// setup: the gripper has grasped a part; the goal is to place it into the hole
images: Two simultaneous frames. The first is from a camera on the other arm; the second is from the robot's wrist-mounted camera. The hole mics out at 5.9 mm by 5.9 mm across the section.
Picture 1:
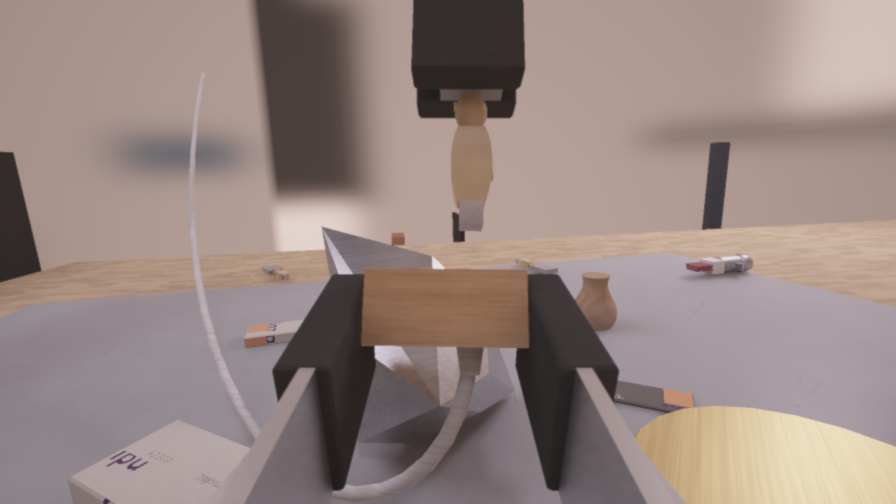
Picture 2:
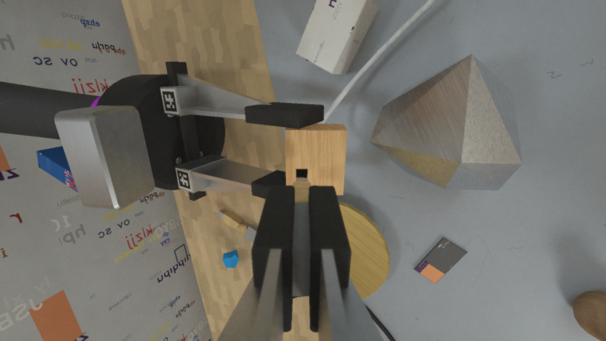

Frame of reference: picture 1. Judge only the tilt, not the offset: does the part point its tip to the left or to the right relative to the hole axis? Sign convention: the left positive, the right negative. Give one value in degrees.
0

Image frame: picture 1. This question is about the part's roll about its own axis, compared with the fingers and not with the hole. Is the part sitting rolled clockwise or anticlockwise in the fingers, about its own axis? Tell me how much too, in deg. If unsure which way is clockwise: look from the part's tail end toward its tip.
0 degrees
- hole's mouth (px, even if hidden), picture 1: (470, 274)
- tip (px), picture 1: (470, 228)
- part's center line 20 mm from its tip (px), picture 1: (470, 148)
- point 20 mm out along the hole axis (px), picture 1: (470, 190)
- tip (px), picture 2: (301, 183)
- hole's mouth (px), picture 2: (301, 174)
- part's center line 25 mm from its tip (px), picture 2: (301, 209)
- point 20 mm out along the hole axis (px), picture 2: (301, 191)
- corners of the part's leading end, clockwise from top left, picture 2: (295, 177), (307, 177), (307, 188), (295, 188)
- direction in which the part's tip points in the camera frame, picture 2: [0.00, -0.37, 0.93]
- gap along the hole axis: 10.8 mm
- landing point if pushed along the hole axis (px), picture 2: (301, 174)
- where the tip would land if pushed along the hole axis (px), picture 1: (470, 274)
